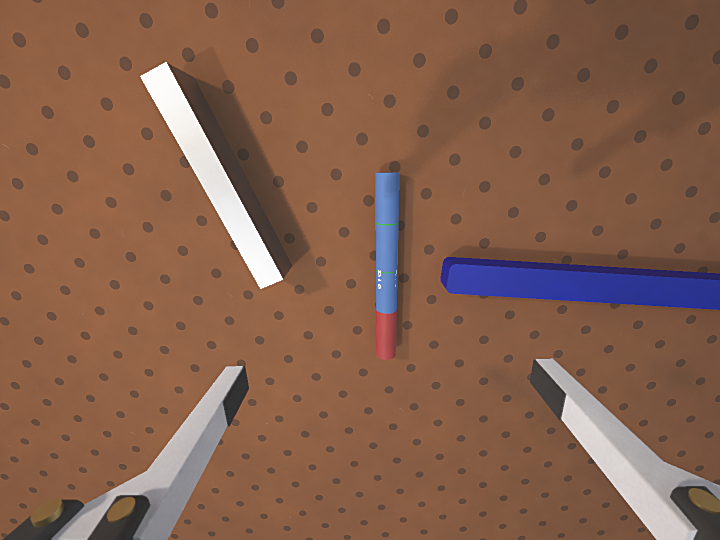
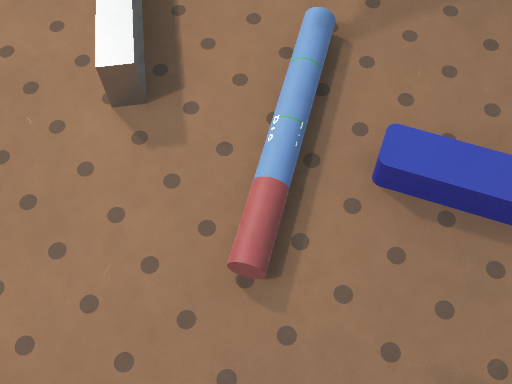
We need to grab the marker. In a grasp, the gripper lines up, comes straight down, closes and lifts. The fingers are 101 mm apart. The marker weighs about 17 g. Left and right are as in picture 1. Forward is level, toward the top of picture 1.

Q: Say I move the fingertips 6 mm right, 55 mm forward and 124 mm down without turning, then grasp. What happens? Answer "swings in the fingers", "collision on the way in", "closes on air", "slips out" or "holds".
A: holds

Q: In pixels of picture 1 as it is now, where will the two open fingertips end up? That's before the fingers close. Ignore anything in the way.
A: (310, 193) and (459, 187)

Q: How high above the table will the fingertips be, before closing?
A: 8 mm
